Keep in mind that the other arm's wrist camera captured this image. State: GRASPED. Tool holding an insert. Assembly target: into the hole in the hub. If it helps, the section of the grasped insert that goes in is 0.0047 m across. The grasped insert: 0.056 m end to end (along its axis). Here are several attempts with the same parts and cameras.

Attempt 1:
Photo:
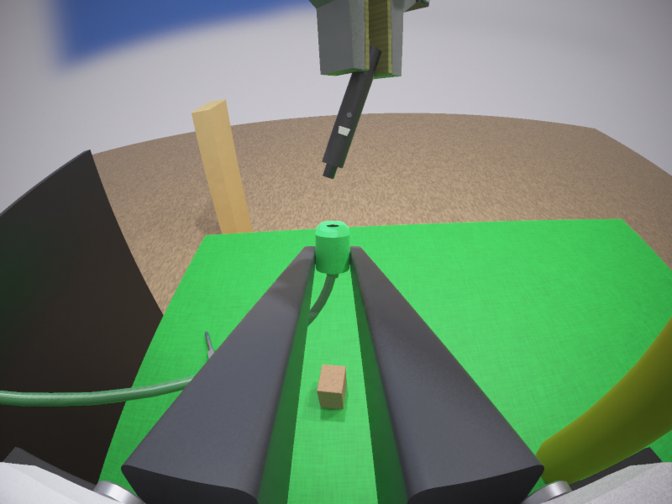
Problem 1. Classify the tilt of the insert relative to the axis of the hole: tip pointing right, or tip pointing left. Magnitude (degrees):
Left, 18°
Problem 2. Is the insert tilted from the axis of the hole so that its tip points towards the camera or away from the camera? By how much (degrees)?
Away, 1°
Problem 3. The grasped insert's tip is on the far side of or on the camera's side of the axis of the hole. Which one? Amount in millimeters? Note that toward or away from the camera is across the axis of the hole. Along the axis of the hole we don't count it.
Far side, 0.5 mm
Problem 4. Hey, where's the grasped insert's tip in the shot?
(328, 177)

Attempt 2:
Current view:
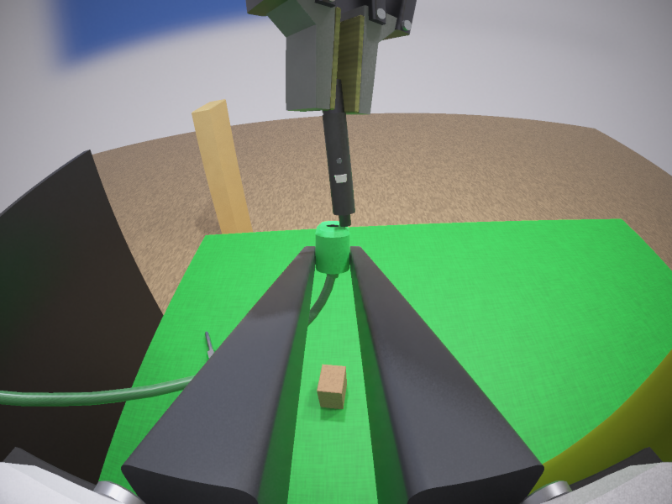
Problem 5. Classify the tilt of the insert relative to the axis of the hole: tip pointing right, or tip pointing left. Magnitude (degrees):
Right, 6°
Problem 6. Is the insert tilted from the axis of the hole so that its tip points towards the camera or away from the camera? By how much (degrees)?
Away, 4°
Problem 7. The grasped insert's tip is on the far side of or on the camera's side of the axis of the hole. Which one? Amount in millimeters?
Camera's side, 4.0 mm
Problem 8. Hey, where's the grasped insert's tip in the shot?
(345, 225)

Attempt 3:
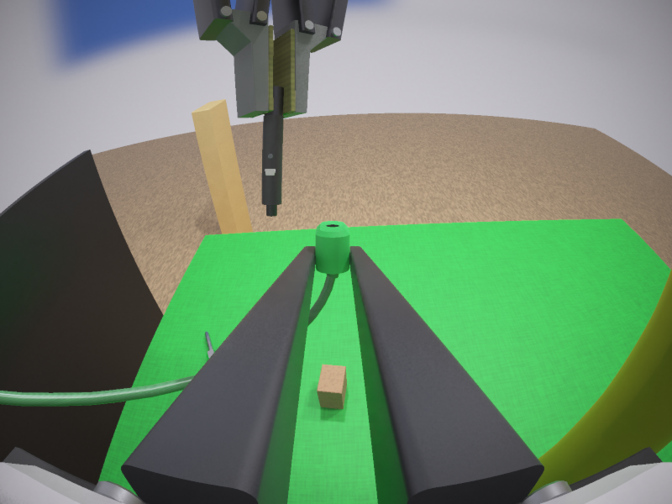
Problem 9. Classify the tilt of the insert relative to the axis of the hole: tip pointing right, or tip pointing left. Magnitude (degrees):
Left, 2°
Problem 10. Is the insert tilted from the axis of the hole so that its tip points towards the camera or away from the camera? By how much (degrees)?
Towards, 1°
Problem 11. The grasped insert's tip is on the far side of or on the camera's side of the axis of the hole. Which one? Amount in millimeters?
Far side, 11.8 mm
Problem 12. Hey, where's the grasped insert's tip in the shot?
(271, 215)

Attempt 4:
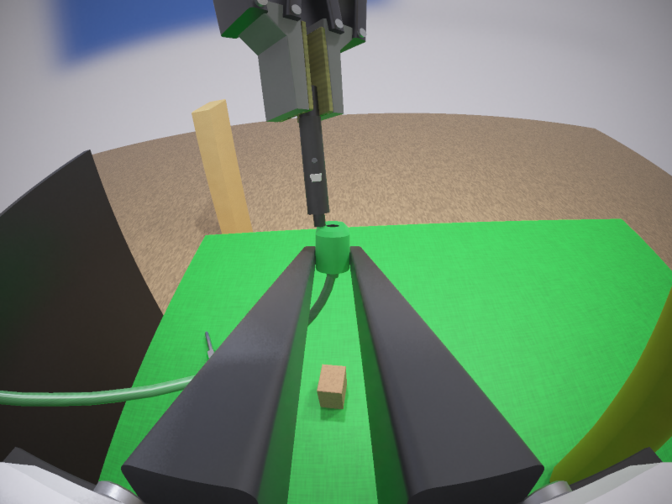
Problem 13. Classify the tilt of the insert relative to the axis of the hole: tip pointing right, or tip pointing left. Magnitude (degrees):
Right, 5°
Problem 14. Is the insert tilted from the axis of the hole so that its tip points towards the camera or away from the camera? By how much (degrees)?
Towards, 5°
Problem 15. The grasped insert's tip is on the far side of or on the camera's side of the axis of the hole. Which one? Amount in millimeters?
Camera's side, 3.2 mm
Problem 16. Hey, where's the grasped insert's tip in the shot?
(320, 226)

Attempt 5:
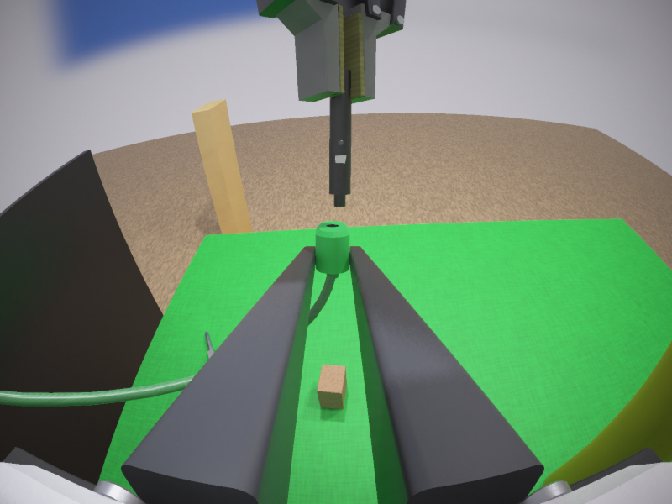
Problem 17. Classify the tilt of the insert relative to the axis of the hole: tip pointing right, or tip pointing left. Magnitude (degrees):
0°
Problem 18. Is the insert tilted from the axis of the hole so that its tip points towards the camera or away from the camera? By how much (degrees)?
0°
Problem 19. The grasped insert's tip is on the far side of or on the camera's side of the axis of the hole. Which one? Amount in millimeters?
Far side, 2.5 mm
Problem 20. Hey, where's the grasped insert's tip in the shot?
(339, 206)

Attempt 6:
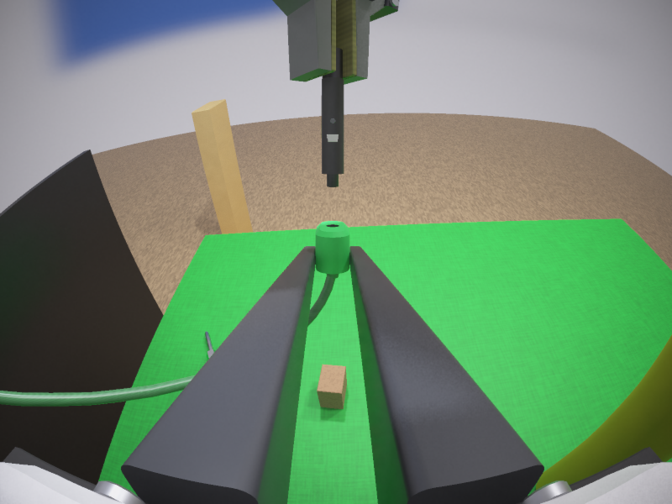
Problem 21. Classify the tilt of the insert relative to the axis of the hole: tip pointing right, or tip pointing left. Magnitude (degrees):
0°
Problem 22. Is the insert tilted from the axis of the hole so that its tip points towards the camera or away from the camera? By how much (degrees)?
0°
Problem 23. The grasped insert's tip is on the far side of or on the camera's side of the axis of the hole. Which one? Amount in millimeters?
0.0 mm
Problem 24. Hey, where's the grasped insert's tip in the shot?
(332, 186)

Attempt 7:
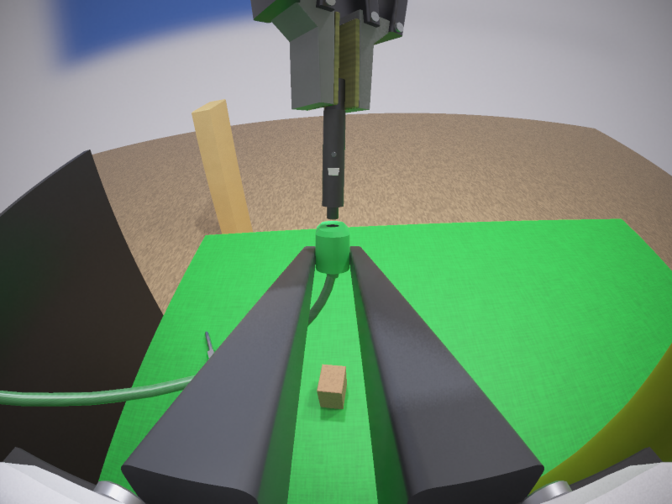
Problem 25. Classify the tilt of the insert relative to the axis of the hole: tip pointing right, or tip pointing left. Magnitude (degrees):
Left, 1°
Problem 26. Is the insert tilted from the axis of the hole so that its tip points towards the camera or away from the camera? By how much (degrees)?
0°
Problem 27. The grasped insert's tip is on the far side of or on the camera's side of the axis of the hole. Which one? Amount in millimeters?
Far side, 0.1 mm
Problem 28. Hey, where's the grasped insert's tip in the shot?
(332, 218)

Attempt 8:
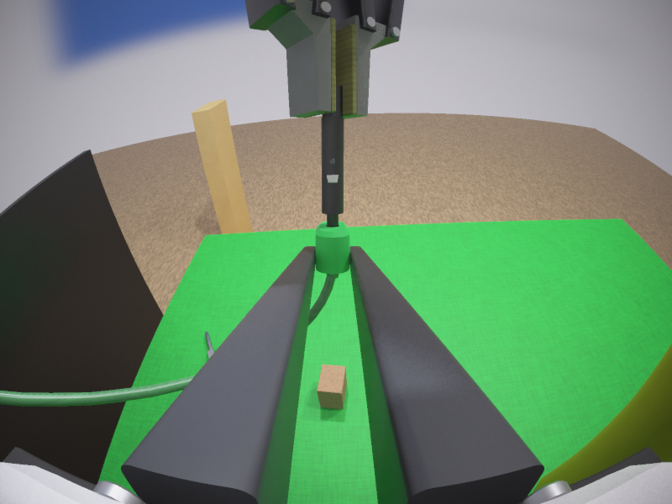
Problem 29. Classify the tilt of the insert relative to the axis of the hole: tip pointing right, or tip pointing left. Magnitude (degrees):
0°
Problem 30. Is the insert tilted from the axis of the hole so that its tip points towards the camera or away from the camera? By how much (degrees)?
0°
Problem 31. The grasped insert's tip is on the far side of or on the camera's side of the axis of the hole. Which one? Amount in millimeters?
Far side, 0.1 mm
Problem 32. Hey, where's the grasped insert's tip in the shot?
(332, 225)
